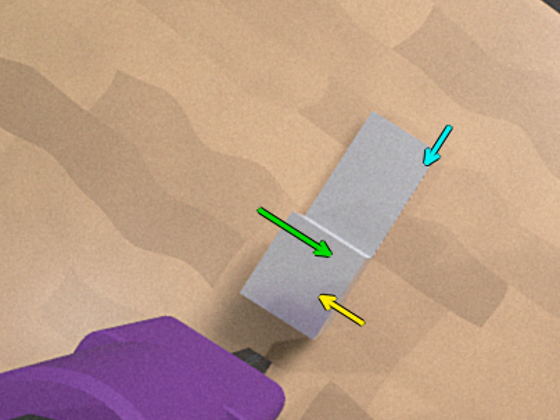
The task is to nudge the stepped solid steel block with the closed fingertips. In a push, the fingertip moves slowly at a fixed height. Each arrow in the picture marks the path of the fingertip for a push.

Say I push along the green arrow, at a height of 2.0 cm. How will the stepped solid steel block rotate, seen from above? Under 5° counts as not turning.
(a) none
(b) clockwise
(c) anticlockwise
a
